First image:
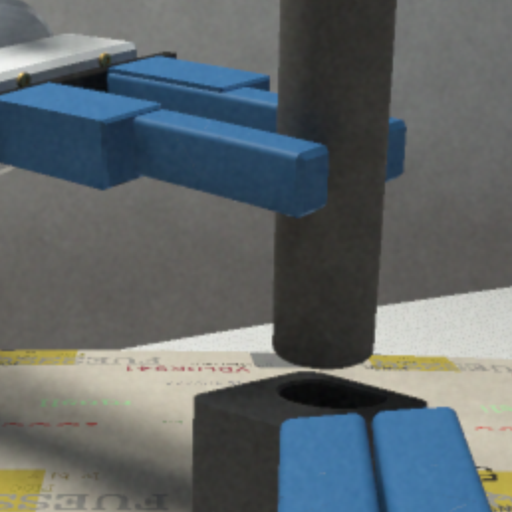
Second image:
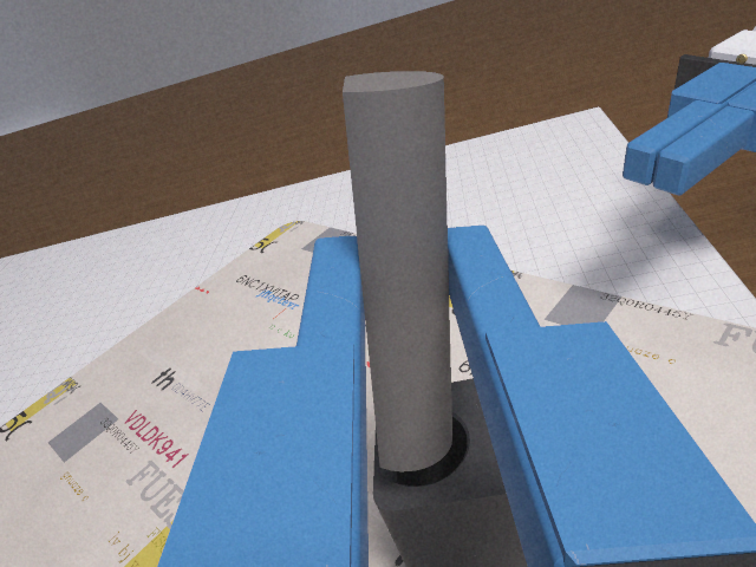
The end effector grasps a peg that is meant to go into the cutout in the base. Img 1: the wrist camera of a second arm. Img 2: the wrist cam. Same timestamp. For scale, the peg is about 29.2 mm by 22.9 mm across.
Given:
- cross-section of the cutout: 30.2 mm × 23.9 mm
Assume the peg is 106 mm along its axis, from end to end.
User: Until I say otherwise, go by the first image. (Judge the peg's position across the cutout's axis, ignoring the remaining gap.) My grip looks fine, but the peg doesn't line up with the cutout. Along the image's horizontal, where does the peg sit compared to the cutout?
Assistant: To the left of it.

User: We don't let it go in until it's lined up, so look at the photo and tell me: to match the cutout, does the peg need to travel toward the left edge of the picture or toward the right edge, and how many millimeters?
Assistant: Toward the right edge, 3 mm

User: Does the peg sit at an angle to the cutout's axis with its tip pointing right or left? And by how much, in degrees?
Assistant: 1° right

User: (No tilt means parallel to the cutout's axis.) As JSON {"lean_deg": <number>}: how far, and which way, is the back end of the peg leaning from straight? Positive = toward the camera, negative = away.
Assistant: {"lean_deg": 14}

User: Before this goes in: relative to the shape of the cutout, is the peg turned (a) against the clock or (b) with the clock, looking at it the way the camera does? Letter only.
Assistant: a

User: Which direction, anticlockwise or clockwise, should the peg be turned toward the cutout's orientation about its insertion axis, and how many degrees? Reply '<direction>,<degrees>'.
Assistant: clockwise,5

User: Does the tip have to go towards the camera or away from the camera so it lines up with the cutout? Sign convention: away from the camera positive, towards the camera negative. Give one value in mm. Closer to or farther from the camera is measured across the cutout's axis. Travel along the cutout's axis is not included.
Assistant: -6

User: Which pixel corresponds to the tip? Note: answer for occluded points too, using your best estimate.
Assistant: (323, 346)

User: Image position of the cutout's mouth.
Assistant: (331, 393)

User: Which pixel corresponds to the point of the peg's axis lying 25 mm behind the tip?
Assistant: (326, 265)

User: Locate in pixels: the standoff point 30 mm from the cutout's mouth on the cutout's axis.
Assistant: (338, 289)

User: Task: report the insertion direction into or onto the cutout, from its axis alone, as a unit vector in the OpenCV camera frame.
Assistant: [-0.06, 0.93, 0.35]

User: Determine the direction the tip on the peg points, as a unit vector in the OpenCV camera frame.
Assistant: [-0.04, 0.82, 0.57]

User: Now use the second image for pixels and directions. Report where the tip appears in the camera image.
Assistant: (405, 436)

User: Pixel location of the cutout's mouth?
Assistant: (421, 444)

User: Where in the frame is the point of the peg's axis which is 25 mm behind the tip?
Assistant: (400, 370)

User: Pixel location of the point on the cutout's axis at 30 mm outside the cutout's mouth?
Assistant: (398, 381)

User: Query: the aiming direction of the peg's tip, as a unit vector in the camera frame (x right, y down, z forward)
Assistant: [0.07, 0.89, 0.45]

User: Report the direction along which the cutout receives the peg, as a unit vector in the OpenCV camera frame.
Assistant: [0.27, 0.79, 0.54]

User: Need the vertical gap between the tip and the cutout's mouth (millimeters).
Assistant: 12

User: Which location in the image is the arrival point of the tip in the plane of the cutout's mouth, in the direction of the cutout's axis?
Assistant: (415, 461)

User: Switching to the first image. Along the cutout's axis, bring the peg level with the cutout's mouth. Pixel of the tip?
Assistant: (320, 387)
